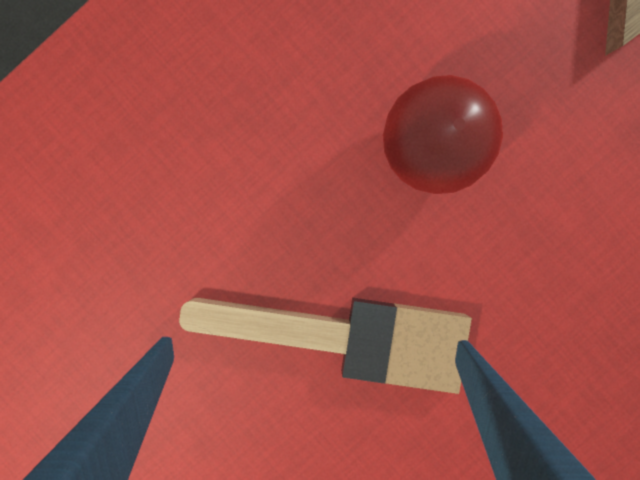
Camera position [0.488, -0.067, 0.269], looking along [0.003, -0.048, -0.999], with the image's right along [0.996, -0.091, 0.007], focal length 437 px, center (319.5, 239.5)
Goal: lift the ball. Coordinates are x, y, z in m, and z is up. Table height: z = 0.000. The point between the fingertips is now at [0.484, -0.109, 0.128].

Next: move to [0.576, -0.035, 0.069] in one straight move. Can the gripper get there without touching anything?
Yes.

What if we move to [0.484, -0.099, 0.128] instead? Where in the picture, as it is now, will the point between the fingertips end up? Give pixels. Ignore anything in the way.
[312, 316]

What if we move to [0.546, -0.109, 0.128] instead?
[505, 332]
